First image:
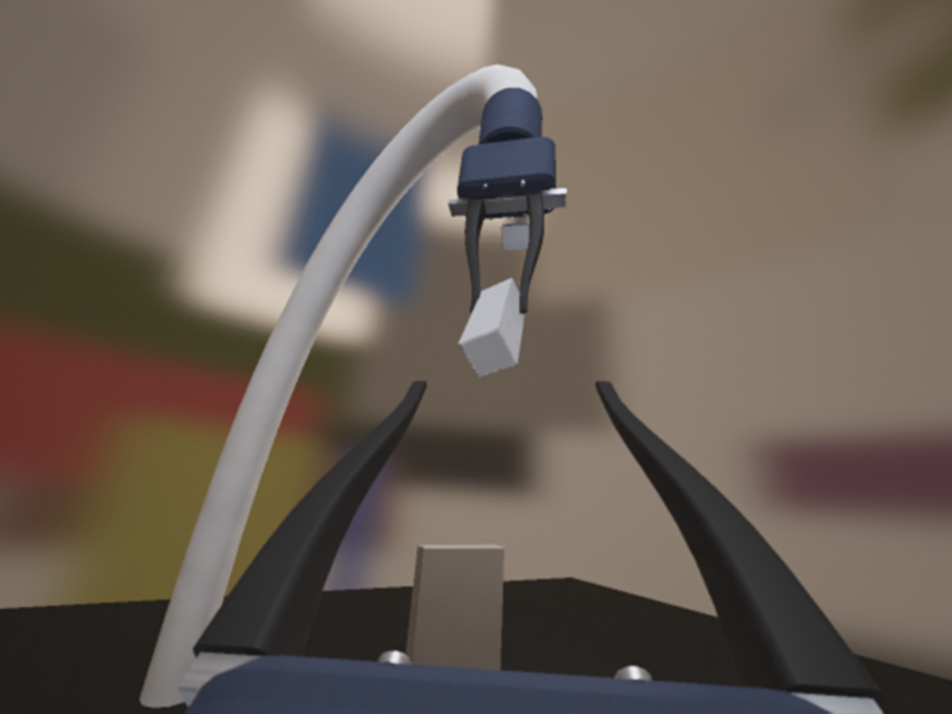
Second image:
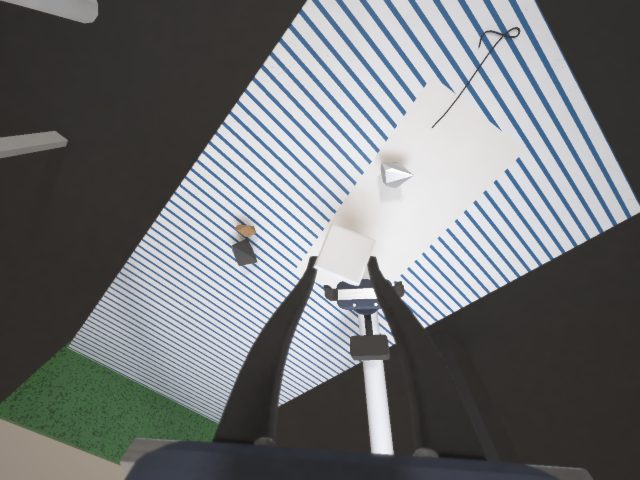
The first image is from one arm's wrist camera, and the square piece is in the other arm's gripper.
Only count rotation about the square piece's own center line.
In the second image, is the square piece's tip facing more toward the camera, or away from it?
Away
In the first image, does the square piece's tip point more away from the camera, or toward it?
Toward
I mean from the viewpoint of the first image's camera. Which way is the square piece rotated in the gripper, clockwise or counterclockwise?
Counterclockwise
